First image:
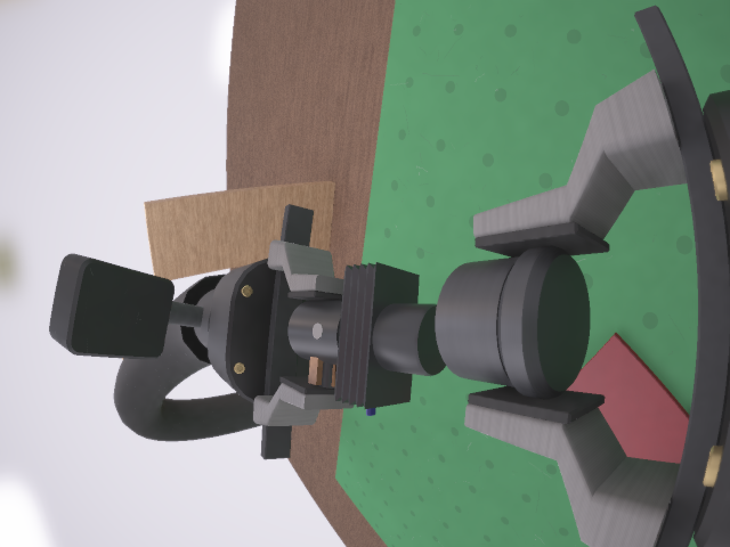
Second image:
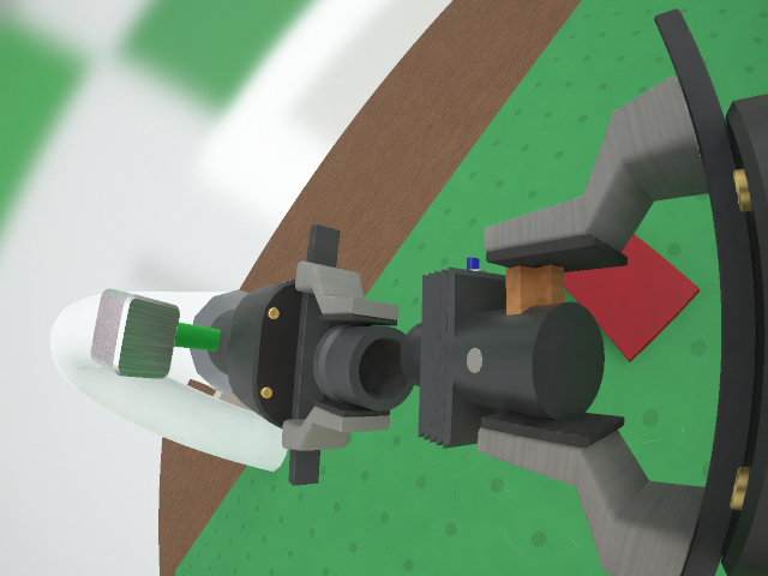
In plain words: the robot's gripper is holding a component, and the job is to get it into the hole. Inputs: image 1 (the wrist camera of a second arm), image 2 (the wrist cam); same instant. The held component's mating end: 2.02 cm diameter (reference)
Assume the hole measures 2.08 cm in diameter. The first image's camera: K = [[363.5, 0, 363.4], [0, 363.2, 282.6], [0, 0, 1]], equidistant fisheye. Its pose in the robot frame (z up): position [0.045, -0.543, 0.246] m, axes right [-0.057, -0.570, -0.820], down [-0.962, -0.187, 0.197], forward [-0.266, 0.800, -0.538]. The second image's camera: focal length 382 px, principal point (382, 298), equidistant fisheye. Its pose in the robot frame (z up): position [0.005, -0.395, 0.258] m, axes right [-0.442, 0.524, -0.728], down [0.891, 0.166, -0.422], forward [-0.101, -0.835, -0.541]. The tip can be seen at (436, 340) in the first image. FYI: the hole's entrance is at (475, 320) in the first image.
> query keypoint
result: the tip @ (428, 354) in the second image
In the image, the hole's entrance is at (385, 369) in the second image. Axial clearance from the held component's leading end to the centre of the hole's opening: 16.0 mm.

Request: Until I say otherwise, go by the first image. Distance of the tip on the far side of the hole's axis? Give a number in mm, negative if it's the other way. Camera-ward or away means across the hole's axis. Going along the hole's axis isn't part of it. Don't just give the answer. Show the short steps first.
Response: The first image: tip at (436, 340), hole at (475, 320)
The second image: tip at (428, 354), hole at (385, 369)
Let g be the gap along the axis, d the offset away from the first image's camera, and s the offset downward in the first image
s ≈ 5.7 mm
In the first image it looks 10.4 mm out along the axis: 0.79 g - 0.62 d + 0.03 s = 10.4
In the second image it looks 12.0 mm out along the axis: 0.61 g + 0.79 d - 0.11 s = 12.0
Solving: g = 15.9 mm, d = 3.7 mm
Answer: +3.7
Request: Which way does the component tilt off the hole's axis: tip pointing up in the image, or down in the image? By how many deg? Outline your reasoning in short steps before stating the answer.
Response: Tip at (436, 340)
50 mm back along its center line: (318, 330)
If it were straight, that would be at (342, 329)
The difference has a component of 2.6 px down in the image
At about 2.66 px/mm, that's 2.6 / 2.66 = 1.0 mm
Its tail end leans asin(1.0 / 50) = 1° that way, so its tip points up in the image
Answer: 1° up
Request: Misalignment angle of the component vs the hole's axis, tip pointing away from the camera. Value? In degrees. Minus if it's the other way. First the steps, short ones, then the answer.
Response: Tip at (436, 340)
50 mm back along its center line: (318, 330)
If it were straight, that would be at (342, 329)
The difference has a component of 26.1 px closer to the camera
At about 2.32 px/mm, that's 26.1 / 2.32 = 11.3 mm
Its tail end leans asin(11.3 / 50) = 13° that way, so its tip points farther from the camera
Answer: +13
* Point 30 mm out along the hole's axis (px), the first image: (395, 317)
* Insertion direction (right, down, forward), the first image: [0.56, -0.05, -0.82]
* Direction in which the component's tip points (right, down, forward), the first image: [0.74, -0.03, -0.68]
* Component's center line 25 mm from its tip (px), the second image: (480, 358)
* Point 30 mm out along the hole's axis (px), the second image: (453, 378)
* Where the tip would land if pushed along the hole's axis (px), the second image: (395, 352)
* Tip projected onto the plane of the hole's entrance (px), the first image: (483, 344)
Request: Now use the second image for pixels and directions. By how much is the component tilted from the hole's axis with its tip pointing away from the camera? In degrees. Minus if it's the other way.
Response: +13
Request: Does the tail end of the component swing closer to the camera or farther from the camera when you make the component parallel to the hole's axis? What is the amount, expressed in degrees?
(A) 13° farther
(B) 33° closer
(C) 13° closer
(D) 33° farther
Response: A
